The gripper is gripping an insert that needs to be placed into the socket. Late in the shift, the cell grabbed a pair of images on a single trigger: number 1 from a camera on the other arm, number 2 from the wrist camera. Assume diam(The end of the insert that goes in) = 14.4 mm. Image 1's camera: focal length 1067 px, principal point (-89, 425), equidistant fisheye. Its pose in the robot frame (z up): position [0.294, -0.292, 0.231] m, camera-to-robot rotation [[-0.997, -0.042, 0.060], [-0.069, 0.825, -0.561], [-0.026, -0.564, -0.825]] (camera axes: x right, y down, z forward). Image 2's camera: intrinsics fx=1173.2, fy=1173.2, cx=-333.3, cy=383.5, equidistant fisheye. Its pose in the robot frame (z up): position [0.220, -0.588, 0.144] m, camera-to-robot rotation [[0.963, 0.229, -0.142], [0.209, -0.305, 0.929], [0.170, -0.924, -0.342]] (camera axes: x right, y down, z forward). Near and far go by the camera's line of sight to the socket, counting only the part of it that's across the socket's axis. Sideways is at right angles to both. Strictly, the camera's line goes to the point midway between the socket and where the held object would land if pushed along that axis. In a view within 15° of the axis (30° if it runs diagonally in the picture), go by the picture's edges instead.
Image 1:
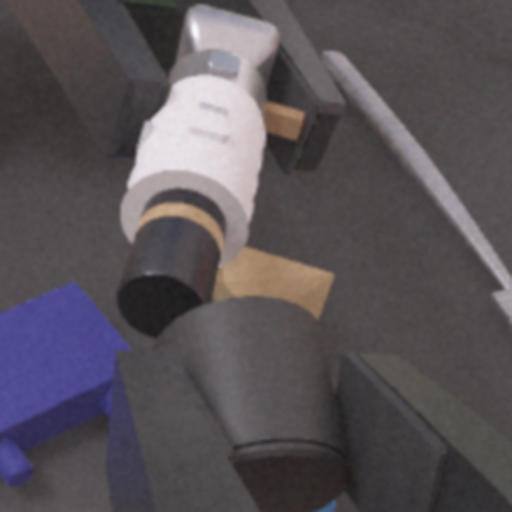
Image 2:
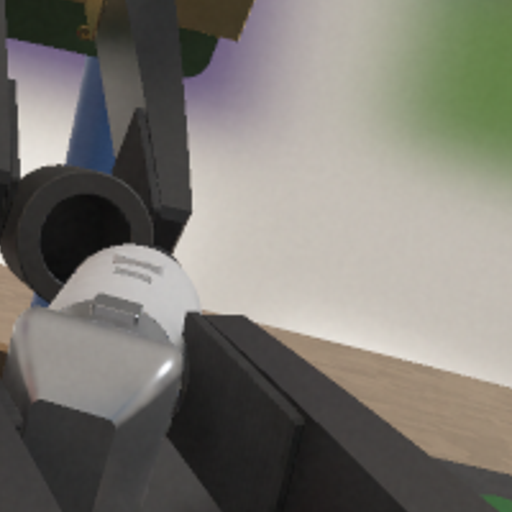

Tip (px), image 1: (161, 308)
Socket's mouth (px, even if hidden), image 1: (236, 343)
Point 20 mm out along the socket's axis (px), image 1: (215, 235)
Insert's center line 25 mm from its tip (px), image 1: (187, 208)
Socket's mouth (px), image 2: (86, 242)
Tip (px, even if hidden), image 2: (145, 285)
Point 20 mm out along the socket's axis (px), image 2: (114, 256)
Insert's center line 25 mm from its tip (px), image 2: (128, 322)
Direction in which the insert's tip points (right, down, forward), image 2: [0.47, -0.29, 0.83]
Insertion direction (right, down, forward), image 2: [0.13, -0.22, 0.97]
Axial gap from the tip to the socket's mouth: 9 mm
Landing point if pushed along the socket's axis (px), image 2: (131, 278)
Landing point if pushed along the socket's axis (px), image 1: (168, 359)
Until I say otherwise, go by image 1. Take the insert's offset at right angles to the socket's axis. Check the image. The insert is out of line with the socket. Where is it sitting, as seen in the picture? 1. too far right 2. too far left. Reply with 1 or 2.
2
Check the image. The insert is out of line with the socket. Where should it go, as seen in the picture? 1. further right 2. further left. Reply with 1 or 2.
1
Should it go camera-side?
Yes.
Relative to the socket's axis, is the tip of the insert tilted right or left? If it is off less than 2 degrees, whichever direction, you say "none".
Left
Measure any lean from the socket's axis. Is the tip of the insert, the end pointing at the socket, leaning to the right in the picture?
No
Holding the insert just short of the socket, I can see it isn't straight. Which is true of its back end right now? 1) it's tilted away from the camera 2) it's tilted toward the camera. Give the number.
1
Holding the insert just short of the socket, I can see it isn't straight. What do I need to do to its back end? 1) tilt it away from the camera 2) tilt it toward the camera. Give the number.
2
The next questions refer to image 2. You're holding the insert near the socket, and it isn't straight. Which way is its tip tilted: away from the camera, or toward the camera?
away
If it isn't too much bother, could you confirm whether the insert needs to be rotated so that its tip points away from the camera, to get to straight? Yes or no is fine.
No
